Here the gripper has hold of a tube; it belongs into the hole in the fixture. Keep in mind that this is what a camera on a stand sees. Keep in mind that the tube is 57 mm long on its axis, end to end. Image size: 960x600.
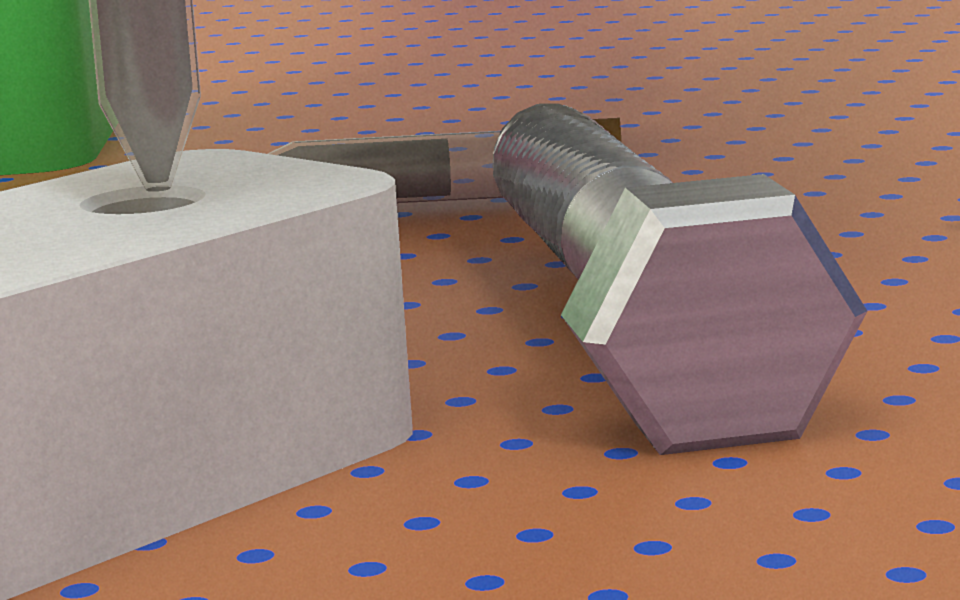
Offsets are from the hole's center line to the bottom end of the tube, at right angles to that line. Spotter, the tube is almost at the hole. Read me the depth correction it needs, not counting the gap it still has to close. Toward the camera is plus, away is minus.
-1.7 mm
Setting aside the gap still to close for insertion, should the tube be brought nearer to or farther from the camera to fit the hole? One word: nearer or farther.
farther
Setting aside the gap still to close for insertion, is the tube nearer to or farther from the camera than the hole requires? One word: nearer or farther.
nearer
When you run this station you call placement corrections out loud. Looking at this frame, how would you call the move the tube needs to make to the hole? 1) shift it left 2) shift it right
1
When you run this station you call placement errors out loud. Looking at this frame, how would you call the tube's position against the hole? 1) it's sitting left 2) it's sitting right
2
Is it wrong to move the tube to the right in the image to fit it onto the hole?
Yes
